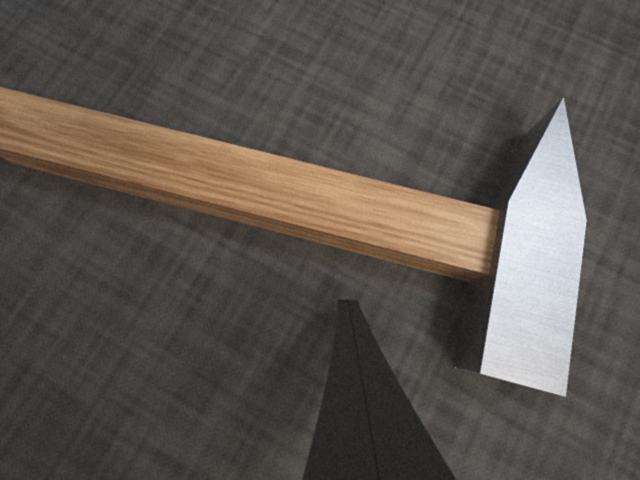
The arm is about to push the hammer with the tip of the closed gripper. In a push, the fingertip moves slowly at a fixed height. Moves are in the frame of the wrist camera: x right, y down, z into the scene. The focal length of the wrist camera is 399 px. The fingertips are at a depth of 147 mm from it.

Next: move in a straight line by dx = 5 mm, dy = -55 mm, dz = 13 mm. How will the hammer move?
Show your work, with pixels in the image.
The push goes from (346, 314) to (358, 171).
In the image, it goes mostly up.
The center of mass is at (486, 254). Projected to the push's height, it's at (482, 256).
The push's line passes left of the center of mass.
Pushing up, left of the center of mass, turns it clockwise.
Answer: It slides, and turns clockwise by about 30° (seen from above).
